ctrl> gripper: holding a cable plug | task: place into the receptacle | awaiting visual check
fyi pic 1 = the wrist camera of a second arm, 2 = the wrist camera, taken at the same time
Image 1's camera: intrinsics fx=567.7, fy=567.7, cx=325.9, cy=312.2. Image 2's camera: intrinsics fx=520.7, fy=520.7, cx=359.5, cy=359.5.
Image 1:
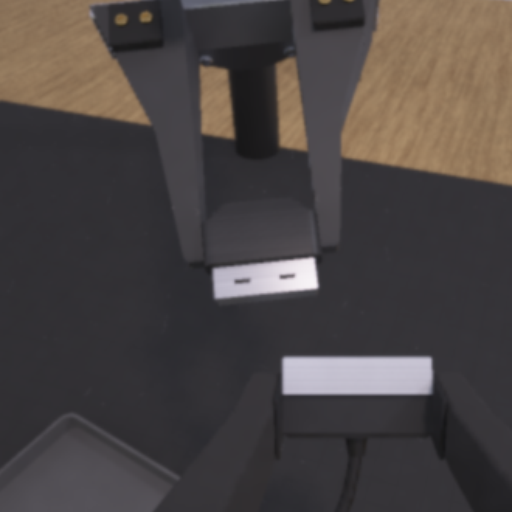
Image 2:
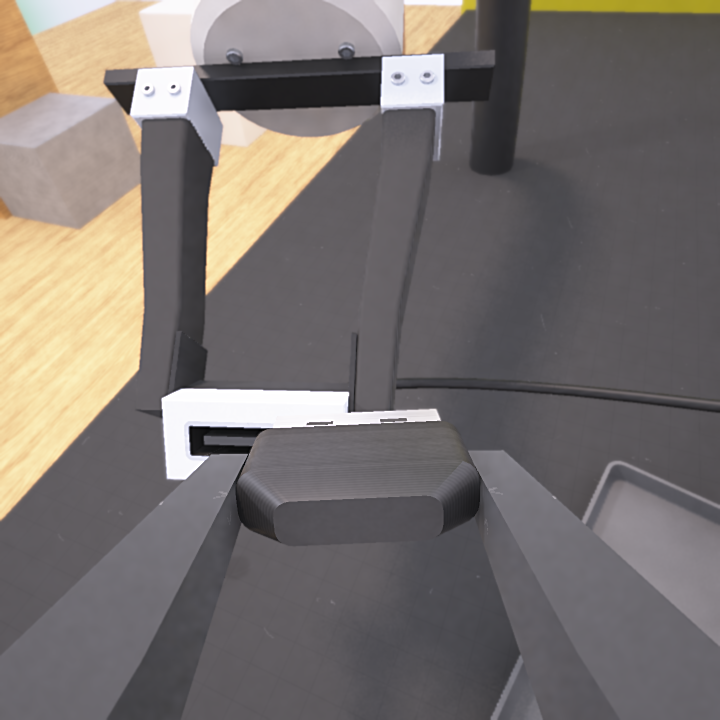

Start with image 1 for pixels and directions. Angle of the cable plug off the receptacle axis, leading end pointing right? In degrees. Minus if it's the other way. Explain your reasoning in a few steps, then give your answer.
Leading end at x=267, y=297
30 mm back along its center line: x=258, y=209
If it were straight, that would be at x=268, y=203
The difference has a component of 11.1 px left
At about 3.14 px/mm, that's 11.1 / 3.14 = 3.5 mm
Its rear end leans asin(3.5 / 30) = 7° that way, so its leading end points right
Answer: +7
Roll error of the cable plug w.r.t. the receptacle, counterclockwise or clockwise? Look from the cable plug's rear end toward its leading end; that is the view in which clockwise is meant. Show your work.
Across its leading end, its midline runs from x=216, y=302 to x=317, y=291
Matched to the receptacle, that would run from x=216, y=303 to x=317, y=291
So it's rolled about 2° counterclockwise
Answer: Counterclockwise
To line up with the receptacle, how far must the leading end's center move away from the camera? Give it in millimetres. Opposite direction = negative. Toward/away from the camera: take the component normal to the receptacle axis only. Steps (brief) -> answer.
Image 1: leading end at x=267, y=297, receptacle at x=355, y=359
Image 2: leading end at x=357, y=428, receptacle at x=252, y=442
Let g be the gap along the axis, d the offset away from image 1's camera, and s the offset to the right in image 1
s ≈ -27.8 mm
In image 1 it looks 19.3 mm out along the axis: 1.0 g - 0.07 d - 0.01 s = 19.3
In image 2 it looks 12.7 mm across the axis (right is positive): 0.71 d - 0.7 s = 12.7
Solving: g = 18.4 mm, d = -9.5 mm
Answer: +9.5
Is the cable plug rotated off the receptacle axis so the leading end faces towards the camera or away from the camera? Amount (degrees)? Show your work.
Leading end at x=267, y=297
30 mm back along its center line: x=258, y=209
If it were straight, that would be at x=268, y=203
The difference has a component of 4.1 px away from the camera
At about 1.1 px/mm, that's 4.1 / 1.1 = 3.7 mm
Its rear end leans asin(3.7 / 30) = 7° that way, so its leading end points towards the camera
Answer: Towards, 7°
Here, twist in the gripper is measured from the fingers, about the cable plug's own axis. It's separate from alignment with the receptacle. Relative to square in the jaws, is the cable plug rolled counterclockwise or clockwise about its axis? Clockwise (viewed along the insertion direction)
Counterclockwise
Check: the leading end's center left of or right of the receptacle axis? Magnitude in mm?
Left, 27.8 mm
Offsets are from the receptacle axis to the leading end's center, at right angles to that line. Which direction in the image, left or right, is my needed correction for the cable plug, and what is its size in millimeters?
Right, 27.8 mm
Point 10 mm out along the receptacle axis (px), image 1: x=355, y=328
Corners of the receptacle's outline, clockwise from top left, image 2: x=188, y=425, x=317, y=429, x=318, y=460, x=190, y=455
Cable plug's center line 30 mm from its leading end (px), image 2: x=358, y=516
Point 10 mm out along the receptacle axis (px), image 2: x=238, y=457
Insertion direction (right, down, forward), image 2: [0.11, -0.17, 0.98]
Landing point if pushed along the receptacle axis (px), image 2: x=366, y=404
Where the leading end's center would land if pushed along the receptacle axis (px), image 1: x=266, y=357
